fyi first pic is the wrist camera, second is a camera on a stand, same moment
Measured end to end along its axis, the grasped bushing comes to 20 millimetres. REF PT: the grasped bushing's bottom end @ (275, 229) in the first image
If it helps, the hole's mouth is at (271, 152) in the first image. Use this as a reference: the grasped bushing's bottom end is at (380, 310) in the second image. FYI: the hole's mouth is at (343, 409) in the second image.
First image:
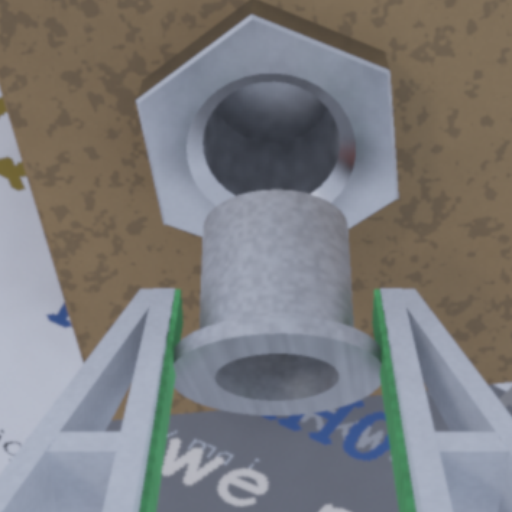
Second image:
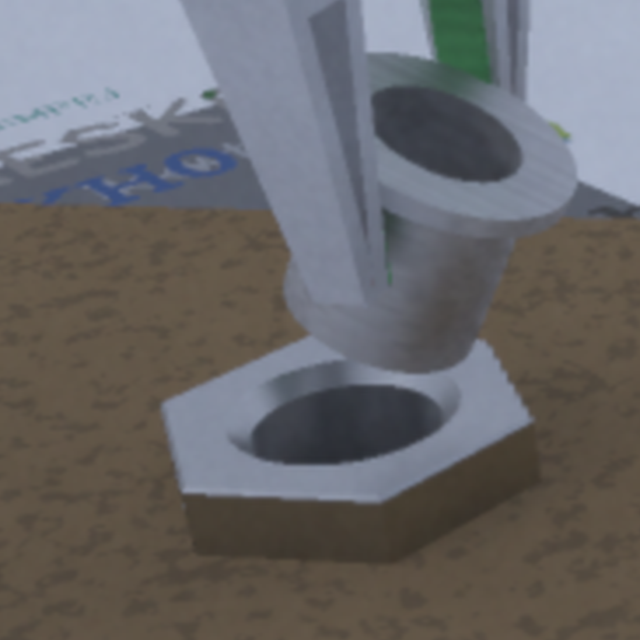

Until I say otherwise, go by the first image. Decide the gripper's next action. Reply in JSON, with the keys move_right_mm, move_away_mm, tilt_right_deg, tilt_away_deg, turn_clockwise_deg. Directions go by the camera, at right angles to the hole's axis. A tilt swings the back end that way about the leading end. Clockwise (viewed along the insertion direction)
{"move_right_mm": -0.6, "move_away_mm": -5.4, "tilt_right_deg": -1, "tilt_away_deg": -27, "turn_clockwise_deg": 0}
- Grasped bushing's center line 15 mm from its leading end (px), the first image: (276, 340)
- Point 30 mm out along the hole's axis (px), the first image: (269, 284)
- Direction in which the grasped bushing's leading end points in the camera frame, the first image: [-0.01, -0.85, 0.52]
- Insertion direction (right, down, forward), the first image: [0.00, -0.52, 0.86]
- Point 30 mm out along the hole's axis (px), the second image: (287, 103)
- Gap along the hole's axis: 1.05 cm
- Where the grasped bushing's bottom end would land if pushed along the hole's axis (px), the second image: (398, 412)
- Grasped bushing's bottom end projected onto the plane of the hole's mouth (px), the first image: (275, 188)
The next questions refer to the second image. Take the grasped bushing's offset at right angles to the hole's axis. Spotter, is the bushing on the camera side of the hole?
Yes
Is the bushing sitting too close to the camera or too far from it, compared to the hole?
Too close
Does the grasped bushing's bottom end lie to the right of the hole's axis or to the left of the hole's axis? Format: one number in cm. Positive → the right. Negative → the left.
0.49
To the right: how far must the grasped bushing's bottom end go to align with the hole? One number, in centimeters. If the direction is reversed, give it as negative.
-0.49
